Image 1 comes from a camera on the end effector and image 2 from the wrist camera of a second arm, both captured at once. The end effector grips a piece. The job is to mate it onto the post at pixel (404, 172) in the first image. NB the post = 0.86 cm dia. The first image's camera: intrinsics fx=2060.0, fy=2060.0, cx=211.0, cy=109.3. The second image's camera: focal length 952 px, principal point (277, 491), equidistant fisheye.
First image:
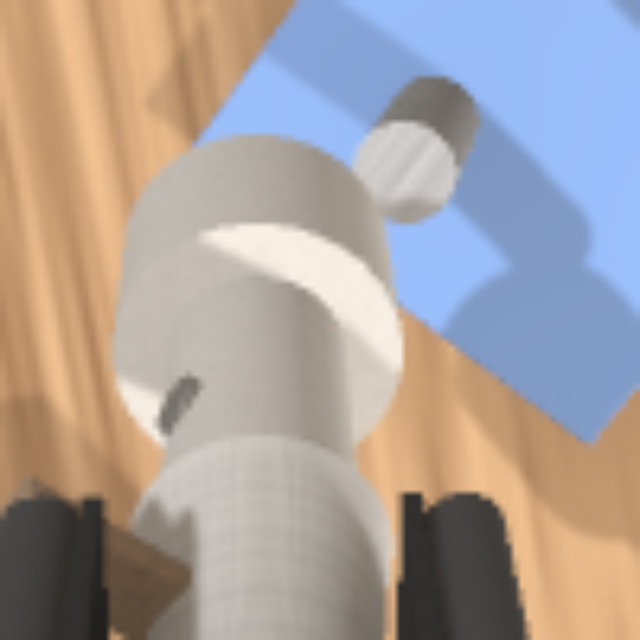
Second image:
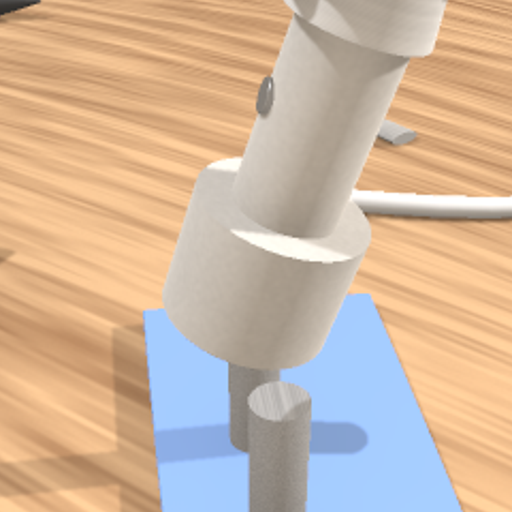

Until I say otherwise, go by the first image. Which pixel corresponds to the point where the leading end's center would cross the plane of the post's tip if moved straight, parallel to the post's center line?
(296, 201)

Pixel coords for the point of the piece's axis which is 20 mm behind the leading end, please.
(258, 391)

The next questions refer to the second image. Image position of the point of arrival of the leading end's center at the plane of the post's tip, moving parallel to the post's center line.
(245, 440)

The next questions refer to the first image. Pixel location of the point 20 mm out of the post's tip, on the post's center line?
(376, 223)

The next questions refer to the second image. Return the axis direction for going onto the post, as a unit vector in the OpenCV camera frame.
[-0.02, 0.72, 0.70]

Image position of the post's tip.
(280, 400)

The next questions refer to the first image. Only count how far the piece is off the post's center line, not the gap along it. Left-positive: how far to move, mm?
-9.0 mm

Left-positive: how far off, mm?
9.0 mm

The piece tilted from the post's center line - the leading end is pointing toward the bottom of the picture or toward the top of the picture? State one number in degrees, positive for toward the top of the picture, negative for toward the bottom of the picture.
14

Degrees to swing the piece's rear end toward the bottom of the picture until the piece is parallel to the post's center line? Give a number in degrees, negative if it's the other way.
-14

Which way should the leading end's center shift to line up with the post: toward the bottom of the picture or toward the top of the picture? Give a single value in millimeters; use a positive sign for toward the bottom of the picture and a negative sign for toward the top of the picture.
-2.8

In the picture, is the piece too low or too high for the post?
It's too low in the picture.

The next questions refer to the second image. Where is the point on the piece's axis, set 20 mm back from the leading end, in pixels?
(299, 168)

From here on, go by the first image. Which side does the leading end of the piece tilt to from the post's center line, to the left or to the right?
Left

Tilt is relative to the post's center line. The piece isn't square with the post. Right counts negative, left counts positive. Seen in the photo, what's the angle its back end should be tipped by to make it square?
10°

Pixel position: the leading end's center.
(256, 253)

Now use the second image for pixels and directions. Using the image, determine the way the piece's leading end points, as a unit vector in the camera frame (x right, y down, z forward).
[-0.31, 0.65, 0.70]

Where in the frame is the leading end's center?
(244, 313)

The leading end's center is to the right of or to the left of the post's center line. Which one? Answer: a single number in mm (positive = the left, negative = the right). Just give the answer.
4.6

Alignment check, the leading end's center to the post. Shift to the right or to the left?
Right
